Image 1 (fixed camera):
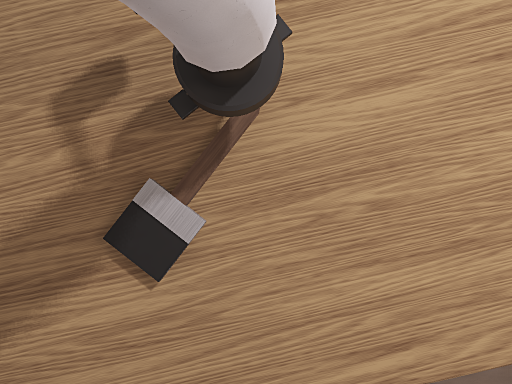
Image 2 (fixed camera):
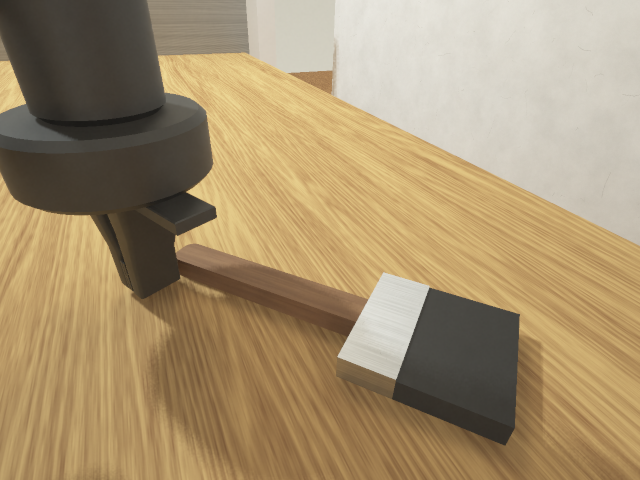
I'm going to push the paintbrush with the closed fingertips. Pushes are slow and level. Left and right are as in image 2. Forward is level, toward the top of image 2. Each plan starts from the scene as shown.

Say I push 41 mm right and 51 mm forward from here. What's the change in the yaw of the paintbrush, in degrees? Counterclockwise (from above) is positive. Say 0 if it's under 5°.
-24

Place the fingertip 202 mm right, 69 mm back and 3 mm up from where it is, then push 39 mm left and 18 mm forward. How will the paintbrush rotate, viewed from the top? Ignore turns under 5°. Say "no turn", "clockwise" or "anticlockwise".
no turn

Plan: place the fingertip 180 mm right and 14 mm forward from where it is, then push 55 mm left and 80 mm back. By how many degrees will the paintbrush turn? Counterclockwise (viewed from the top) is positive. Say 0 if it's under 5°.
-35

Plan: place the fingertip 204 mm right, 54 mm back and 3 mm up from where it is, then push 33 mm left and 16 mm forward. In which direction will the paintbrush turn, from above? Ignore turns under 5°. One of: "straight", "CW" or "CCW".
straight
